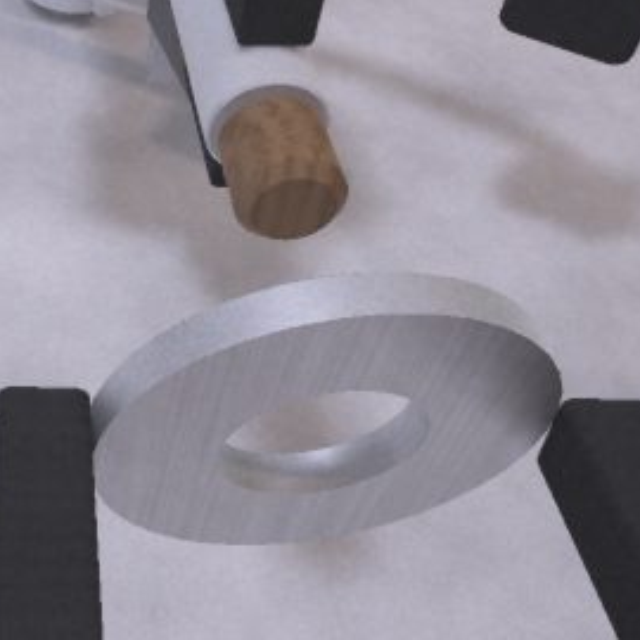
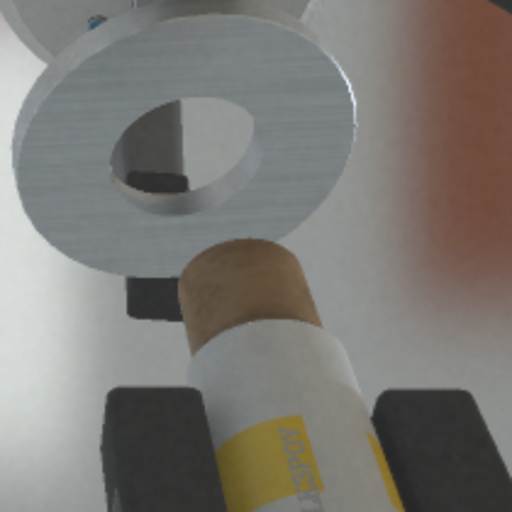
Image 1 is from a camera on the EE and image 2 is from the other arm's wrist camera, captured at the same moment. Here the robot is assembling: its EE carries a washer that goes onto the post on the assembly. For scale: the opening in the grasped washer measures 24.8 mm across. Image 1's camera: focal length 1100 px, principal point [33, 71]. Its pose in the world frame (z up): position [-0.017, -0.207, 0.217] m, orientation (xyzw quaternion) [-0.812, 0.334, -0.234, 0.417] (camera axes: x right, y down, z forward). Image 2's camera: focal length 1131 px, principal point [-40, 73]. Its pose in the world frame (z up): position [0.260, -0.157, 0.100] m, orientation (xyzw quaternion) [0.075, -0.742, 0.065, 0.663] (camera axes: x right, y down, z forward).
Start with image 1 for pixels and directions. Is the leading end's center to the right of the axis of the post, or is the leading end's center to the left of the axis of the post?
left
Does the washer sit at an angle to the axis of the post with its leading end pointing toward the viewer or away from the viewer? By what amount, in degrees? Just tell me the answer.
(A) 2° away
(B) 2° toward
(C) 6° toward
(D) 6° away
C
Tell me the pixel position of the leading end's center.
[311, 404]
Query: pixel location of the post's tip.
[293, 210]
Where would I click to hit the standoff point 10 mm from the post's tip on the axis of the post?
[310, 263]
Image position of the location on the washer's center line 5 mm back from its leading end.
[322, 443]
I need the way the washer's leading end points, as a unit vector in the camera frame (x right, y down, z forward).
[-0.09, -0.70, 0.71]
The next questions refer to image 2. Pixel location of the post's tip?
[237, 274]
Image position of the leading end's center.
[186, 158]
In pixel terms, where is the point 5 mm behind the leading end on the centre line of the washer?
[178, 138]
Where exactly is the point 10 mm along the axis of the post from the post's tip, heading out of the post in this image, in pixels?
[223, 224]
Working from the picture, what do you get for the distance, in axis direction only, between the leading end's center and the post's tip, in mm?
31 mm
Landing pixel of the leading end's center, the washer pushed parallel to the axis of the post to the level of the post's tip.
[223, 301]
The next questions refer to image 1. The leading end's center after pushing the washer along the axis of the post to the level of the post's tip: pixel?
[258, 215]
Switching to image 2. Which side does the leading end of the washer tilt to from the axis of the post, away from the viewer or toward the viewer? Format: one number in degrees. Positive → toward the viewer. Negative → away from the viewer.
-4
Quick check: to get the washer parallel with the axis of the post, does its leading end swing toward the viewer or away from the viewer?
toward
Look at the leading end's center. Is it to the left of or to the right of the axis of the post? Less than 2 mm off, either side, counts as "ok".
left
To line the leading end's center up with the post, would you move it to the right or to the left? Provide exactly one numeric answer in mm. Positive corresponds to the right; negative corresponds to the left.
3
